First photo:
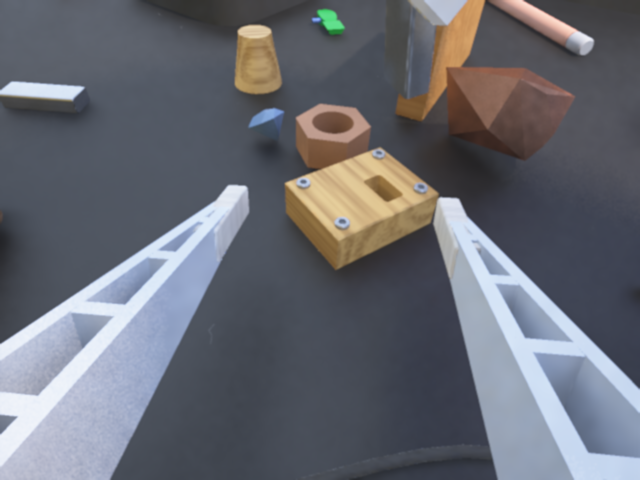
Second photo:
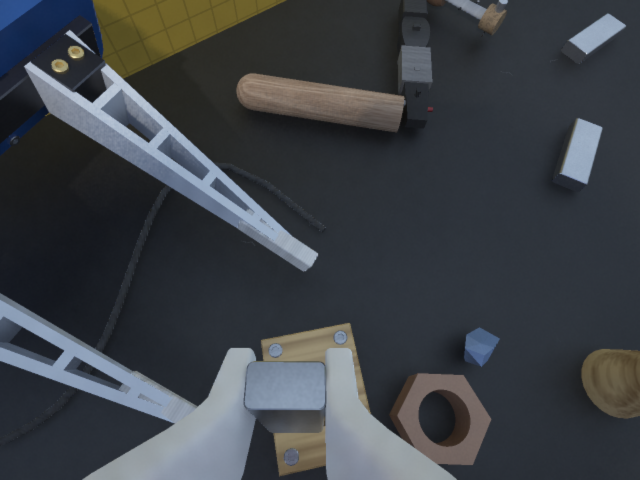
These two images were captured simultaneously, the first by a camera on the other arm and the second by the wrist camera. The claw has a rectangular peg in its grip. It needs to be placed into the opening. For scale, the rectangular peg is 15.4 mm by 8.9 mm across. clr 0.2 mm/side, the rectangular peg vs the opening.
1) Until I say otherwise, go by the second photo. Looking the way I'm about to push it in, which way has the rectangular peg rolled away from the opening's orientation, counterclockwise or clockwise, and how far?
Clockwise, 11°.

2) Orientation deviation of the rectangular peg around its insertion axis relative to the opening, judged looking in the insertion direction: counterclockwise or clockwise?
clockwise

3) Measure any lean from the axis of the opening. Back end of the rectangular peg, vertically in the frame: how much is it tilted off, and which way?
8°, up

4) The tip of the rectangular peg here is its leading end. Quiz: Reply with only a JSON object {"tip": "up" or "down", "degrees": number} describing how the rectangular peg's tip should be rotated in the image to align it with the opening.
{"tip": "up", "degrees": 8}

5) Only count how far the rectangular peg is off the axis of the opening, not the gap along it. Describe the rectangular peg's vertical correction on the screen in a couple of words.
Move it down

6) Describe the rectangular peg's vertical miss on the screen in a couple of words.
Too far up

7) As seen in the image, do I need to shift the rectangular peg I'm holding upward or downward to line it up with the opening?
downward

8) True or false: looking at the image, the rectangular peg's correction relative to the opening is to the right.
True
